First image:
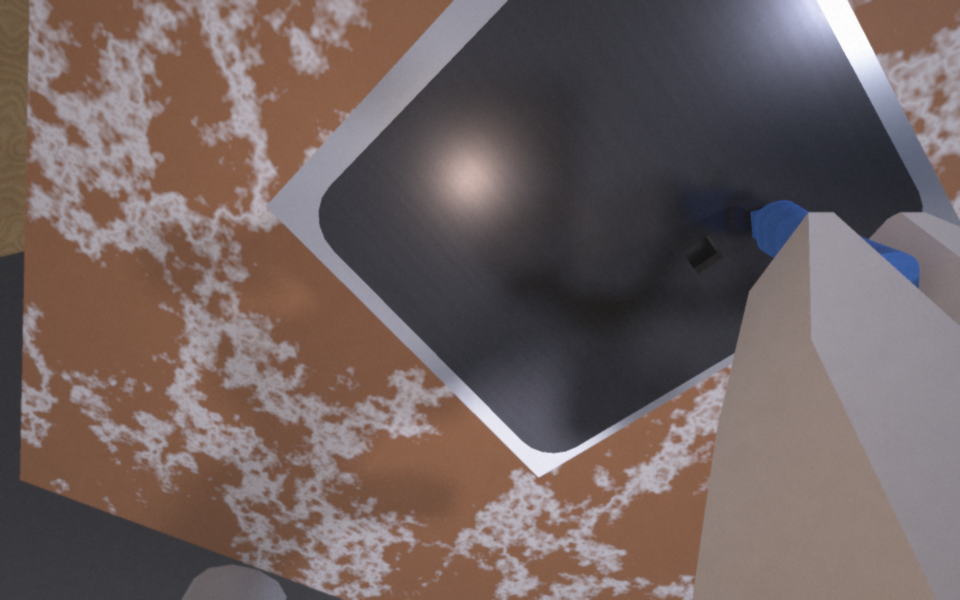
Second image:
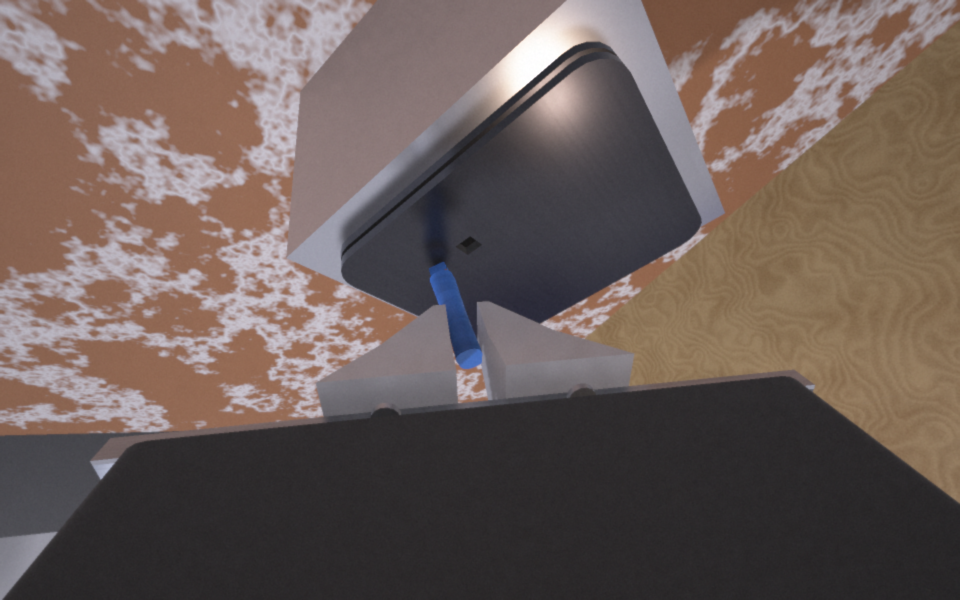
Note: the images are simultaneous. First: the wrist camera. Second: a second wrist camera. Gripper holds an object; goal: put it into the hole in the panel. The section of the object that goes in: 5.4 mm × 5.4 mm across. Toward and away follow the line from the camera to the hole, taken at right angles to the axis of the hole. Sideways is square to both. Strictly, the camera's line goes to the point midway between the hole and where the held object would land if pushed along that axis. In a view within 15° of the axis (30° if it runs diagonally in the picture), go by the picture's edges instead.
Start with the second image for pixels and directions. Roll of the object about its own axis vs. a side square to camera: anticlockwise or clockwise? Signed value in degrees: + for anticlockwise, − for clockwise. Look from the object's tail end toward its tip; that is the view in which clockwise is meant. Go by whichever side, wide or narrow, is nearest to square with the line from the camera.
8

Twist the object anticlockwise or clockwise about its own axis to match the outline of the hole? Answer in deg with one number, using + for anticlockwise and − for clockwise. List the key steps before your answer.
Across its tip, its midline runs from (431, 273) to (446, 266)
Matched to the hole, that would run from (433, 274) to (444, 264)
So it's rolled about 23° clockwise
=> 23

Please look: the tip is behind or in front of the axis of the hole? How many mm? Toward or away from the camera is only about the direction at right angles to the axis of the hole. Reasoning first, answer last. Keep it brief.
The second image: tip at (439, 269), hole at (468, 245)
The first image: tip at (766, 220), hole at (703, 255)
Let g be the gap along the axis, d the offset away from the second image's camera, and s the offset to the right in the second image
s ≈ -10.9 mm
In the second image it looks 5.1 mm out along the axis: 0.75 g + 0.66 d + 0.04 s = 5.1
In the first image it looks 4.9 mm out along the axis: 0.47 g - 0.55 d - 0.69 s = 4.9
Solving: g = 1.8 mm, d = 6.3 mm
=> behind, 6.3 mm

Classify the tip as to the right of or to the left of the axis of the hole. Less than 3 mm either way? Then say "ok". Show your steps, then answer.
Tip at (439, 269), hole at (468, 245)
Gap along the axis ≈ 1.8 mm
Pushed straight in, it lands at (438, 265)
Its miss has a component of 34.1 px to the left
Scale that way ≈ 3.12 px/mm
Offset = 34.1 / 3.12 = 10.9 mm
=> left

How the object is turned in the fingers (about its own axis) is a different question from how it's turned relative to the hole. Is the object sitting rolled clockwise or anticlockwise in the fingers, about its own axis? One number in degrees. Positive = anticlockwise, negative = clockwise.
19

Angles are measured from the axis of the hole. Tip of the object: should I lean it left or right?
Right.

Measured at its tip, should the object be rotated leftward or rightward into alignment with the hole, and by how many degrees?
Rightward, 7°

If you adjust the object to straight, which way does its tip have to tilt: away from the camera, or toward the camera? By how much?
Toward the camera, 3 degrees

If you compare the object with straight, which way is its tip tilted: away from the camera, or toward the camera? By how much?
Away from the camera, 3 degrees
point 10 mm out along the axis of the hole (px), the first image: (725, 269)
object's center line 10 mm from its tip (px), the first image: (789, 234)
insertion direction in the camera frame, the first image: [0.07, -0.37, 0.93]
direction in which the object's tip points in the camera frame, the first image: [0.18, -0.42, 0.89]
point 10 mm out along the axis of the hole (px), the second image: (474, 270)
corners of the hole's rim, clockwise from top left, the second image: (455, 246), (470, 236), (482, 244), (467, 255)
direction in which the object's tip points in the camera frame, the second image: [-0.30, -0.75, 0.59]
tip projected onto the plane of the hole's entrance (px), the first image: (761, 219)
